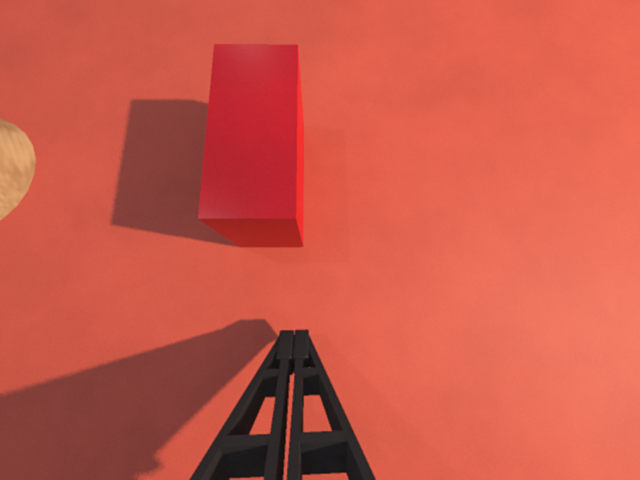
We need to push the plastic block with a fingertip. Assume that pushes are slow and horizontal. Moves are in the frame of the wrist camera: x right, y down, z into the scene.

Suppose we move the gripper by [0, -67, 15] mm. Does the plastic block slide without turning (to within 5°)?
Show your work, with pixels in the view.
The push goes from [294, 337] to [296, 192].
In the view, it goes mostly up.
The center of mass is at [265, 160]. Projected to the push's height, it's at [269, 171].
The push's line passes right of the center of mass.
Pushing up, right of the center of mass, turns it counterclockwise.
Answer: No
